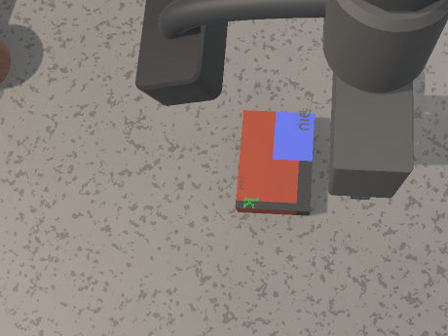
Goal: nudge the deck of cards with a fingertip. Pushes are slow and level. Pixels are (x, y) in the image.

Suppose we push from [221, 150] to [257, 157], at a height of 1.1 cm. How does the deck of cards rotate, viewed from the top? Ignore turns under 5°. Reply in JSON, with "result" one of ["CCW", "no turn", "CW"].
{"result": "no turn"}
